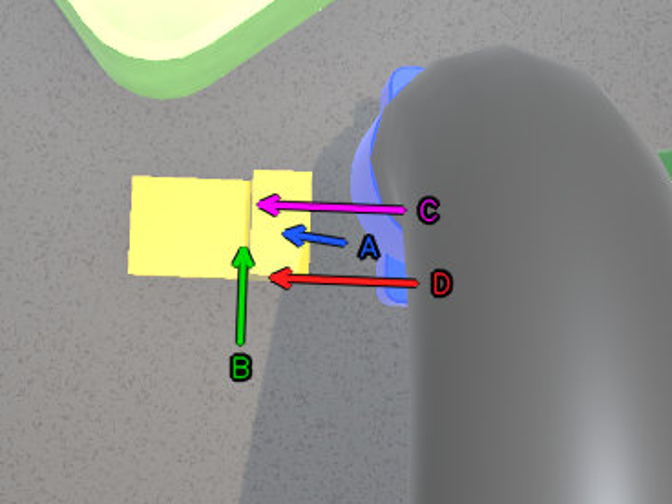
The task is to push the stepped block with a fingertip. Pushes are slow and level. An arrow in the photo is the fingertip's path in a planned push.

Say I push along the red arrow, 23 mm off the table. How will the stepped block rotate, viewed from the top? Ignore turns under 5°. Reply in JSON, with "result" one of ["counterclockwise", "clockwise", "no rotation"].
{"result": "clockwise"}
